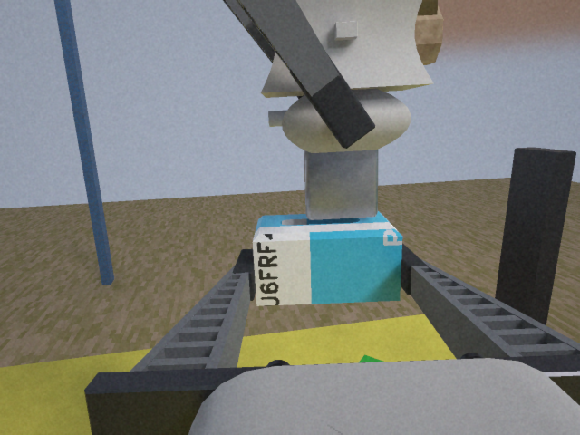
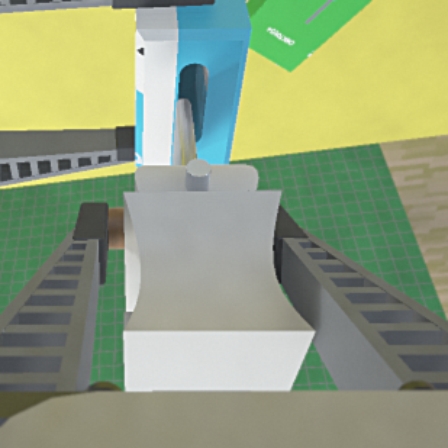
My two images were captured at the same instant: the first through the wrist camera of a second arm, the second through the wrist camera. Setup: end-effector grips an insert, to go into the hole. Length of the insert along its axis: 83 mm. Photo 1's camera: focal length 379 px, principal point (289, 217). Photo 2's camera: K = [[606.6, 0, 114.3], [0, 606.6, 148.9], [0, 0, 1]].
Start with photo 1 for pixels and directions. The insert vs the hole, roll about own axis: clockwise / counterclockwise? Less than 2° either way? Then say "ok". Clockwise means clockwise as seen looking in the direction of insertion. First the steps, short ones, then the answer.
Across its tip, its midline runs from (308, 218) to (375, 215)
Matched to the hole, that would run from (308, 218) to (375, 215)
So it's rolled about 0°
Answer: ok
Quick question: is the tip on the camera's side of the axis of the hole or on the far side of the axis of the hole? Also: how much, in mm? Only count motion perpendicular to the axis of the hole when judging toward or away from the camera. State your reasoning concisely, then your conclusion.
Photo 1: tip at (341, 217), hole at (319, 221)
Photo 2: tip at (181, 132), hole at (191, 106)
Let g be the gap along the axis, d the offset away from photo 1's camera, and s the offset to the right in photo 1
s ≈ 9.2 mm
In photo 1 it looks 1.5 mm out along the axis: 0.96 g + 0.28 d - 0.01 s = 1.5
In photo 2 it looks -4.0 mm across the axis (right is positive): 0.97 d - 0.25 s = -4.0
Solving: g = 2.2 mm, d = -1.8 mm
Answer: Camera's side, 1.8 mm
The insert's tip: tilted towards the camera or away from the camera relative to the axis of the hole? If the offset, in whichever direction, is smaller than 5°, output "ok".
ok
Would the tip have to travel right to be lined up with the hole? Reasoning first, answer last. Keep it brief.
Tip at (341, 217), hole at (319, 221)
Gap along the axis ≈ 2.2 mm
Pushed straight in, it lands at (341, 222)
Its miss has a component of 22.1 px right
Scale that way ≈ 2.41 px/mm
Offset = 22.1 / 2.41 = 9.2 mm
Answer: No
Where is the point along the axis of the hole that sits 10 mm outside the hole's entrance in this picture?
(319, 197)
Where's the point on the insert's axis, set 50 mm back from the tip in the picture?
(339, 89)
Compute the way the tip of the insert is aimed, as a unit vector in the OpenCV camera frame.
[0.05, 0.96, 0.26]
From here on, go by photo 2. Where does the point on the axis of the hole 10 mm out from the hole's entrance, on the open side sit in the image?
(193, 129)
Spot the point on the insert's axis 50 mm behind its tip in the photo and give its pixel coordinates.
(193, 266)
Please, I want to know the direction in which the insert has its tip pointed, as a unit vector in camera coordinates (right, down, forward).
[0.01, -0.71, 0.70]
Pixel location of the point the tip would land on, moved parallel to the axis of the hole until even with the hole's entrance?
(180, 127)
